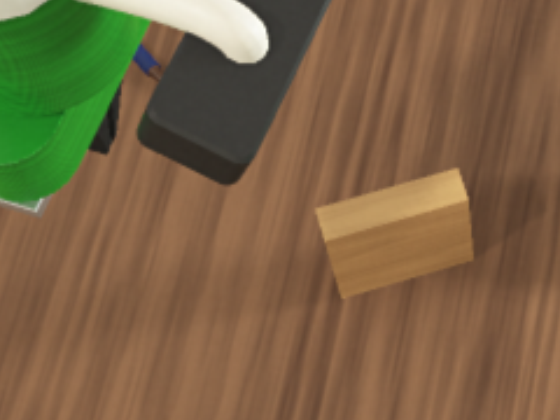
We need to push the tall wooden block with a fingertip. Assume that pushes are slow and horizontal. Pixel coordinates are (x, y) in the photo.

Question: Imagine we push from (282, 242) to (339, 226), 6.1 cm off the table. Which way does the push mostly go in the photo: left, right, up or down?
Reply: right

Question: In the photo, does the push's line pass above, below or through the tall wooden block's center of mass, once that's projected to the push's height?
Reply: Through it

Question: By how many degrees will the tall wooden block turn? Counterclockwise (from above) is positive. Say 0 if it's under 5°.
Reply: 0
